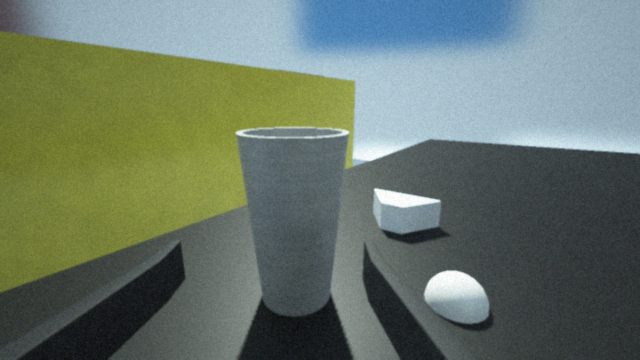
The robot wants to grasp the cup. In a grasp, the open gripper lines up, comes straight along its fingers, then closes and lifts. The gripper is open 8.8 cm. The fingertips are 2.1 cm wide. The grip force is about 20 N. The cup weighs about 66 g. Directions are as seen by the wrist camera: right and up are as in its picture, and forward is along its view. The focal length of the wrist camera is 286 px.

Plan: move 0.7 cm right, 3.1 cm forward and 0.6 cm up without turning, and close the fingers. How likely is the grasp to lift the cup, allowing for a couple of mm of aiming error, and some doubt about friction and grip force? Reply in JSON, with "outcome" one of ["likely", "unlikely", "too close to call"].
{"outcome": "unlikely"}

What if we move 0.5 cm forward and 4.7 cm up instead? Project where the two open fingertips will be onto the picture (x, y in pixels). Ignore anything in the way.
(188, 164) and (362, 164)

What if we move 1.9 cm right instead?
(221, 260) and (400, 260)

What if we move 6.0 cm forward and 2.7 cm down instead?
(224, 274) and (350, 274)
